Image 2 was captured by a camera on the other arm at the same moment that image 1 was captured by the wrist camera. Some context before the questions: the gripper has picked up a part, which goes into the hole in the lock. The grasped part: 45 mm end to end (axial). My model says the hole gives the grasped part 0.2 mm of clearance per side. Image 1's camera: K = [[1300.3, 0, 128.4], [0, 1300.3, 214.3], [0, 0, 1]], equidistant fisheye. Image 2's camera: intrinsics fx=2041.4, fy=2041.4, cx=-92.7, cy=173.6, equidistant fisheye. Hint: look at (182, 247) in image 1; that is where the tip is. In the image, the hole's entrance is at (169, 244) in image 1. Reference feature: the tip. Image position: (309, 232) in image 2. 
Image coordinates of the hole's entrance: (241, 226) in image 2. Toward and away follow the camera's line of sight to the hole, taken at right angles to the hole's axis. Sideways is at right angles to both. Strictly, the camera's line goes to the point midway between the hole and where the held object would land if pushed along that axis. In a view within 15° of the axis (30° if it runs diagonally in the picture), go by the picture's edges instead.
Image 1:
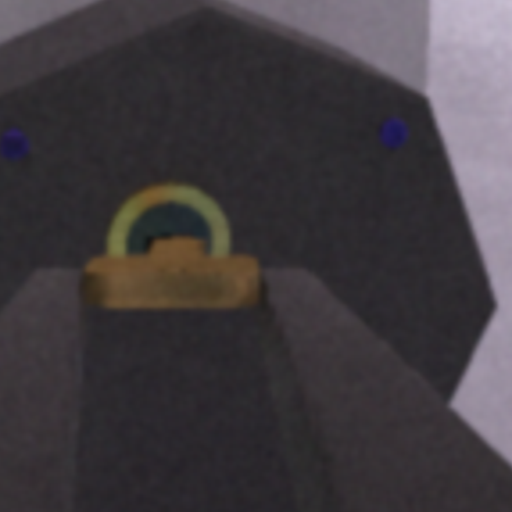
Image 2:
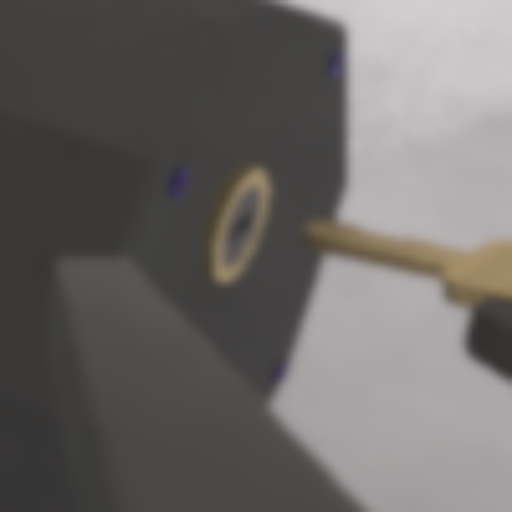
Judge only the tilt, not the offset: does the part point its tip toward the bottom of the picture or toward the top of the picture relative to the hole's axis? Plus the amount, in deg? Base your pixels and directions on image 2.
5° down

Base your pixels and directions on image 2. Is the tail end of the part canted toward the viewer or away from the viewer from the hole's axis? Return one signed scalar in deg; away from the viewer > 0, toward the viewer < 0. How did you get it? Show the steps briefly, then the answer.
If it were straight, the part would be seen about 73° from end-on
It's seen about 58° from end-on
Its tail end leans 73 - 58 = 15° toward the viewer, so its tip points away from the viewer
Answer: -15

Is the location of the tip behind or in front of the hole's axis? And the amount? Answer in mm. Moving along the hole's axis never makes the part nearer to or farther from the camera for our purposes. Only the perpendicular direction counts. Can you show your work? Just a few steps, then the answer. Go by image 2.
Image 2: tip at (309, 232), hole at (241, 226)
Image 1: tip at (182, 247), hole at (169, 244)
Let g be the gap along the axis, d the offset away from image 2's camera, and s the offset downward in image 2
s ≈ -2.6 mm
In image 2 it looks 9.7 mm out along the axis: 0.95 g + 0.33 d = 9.7
In image 1 it looks 1.2 mm out along the axis: 0.33 g + 0.76 d + 0.55 s = 1.2
Solving: g = 10.6 mm, d = -1.1 mm
Answer: 1.1 mm in front
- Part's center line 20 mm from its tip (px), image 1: (177, 263)
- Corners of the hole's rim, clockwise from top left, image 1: (144, 236), (194, 233), (194, 252), (144, 254)
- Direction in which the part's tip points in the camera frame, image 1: [0.07, -0.07, 0.99]
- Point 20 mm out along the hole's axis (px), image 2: (363, 269)
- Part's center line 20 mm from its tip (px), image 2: (425, 258)
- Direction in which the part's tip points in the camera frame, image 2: [-0.70, -0.17, 0.69]
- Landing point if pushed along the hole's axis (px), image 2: (244, 209)
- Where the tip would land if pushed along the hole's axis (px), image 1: (170, 225)
